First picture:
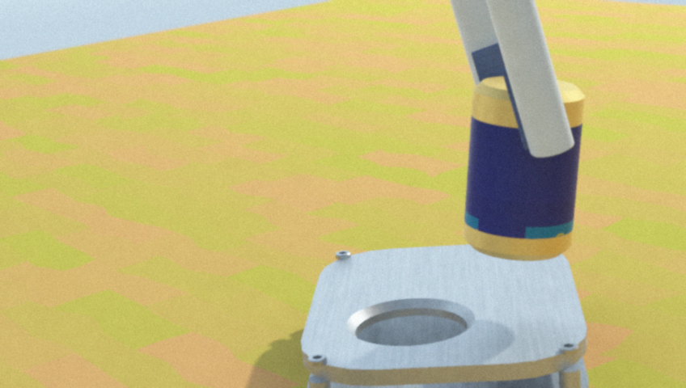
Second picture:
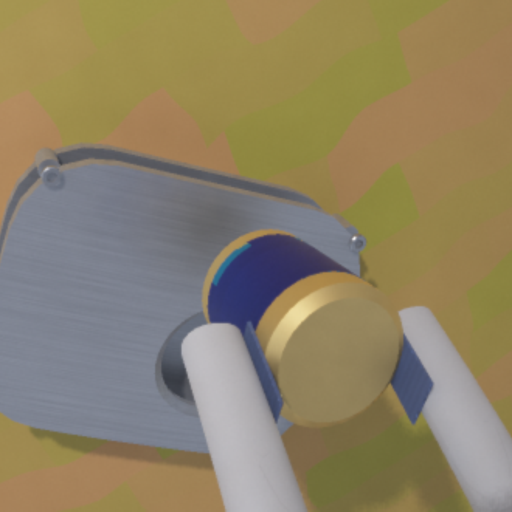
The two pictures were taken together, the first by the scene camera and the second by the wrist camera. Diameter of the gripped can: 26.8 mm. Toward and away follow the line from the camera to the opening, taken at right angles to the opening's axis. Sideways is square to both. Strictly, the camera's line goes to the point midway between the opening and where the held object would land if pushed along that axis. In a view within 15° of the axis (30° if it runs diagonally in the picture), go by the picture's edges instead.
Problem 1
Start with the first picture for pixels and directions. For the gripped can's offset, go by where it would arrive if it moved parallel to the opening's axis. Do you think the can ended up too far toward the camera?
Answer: No
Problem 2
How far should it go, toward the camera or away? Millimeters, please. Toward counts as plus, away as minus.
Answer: +5.4 mm
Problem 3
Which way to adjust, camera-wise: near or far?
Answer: Near.
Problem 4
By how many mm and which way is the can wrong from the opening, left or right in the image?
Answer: 27.4 mm right
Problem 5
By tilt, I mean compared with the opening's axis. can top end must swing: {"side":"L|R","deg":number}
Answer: {"side":"L","deg":6.9}
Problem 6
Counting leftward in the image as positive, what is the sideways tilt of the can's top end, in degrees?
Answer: -6.9°
